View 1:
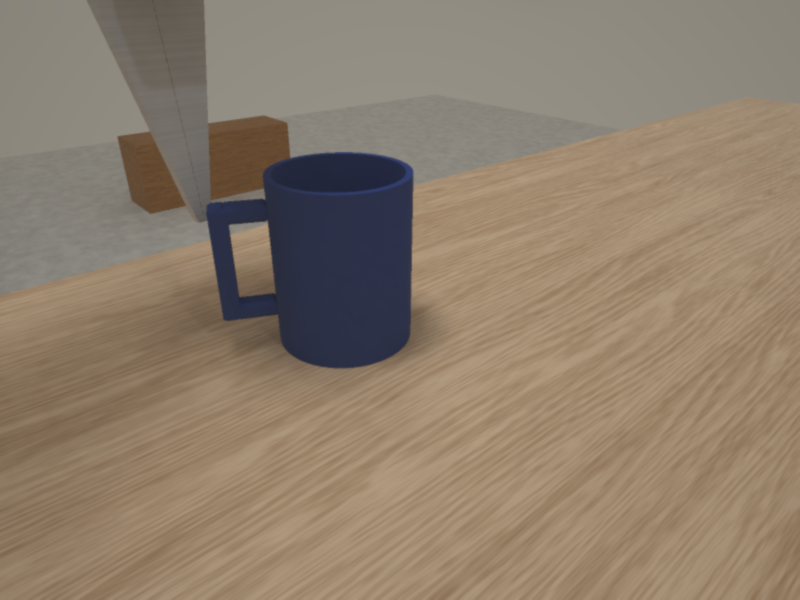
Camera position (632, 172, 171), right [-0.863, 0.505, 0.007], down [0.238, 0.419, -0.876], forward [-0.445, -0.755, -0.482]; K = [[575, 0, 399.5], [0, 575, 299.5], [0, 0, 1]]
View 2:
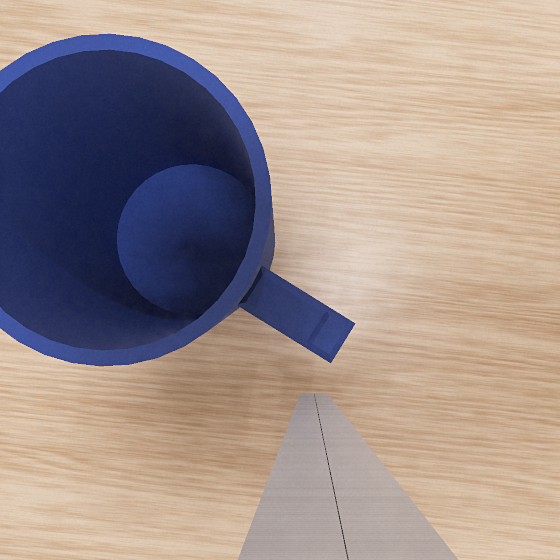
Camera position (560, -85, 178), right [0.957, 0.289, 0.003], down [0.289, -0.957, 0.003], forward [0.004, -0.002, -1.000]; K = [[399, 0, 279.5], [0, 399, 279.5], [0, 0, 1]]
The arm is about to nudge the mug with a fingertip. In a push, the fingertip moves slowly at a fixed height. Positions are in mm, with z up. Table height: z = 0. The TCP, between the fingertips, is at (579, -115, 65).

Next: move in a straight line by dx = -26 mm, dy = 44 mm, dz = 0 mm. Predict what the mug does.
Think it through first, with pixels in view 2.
The push goes from (313, 399) to (271, 226).
In view 2, it goes mostly up.
The center of mass is at (185, 239). Projected to the push's height, it's at (164, 230).
The push's line passes right of the center of mass.
Pushing up, right of the center of mass, turns it counterclockwise.
Answer: It slides, and turns counterclockwise by about 30° (seen from above).

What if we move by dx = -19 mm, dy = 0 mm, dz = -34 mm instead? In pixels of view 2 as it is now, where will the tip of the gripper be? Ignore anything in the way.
(256, 356)

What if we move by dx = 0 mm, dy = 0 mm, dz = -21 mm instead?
(308, 380)

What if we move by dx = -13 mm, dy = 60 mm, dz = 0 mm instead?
(330, 182)

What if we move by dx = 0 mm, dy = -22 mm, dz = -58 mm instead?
(286, 408)

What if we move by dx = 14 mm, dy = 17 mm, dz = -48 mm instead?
(347, 333)

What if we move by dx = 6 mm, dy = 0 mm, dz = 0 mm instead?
(332, 404)

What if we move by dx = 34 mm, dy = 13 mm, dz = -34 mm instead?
(402, 365)
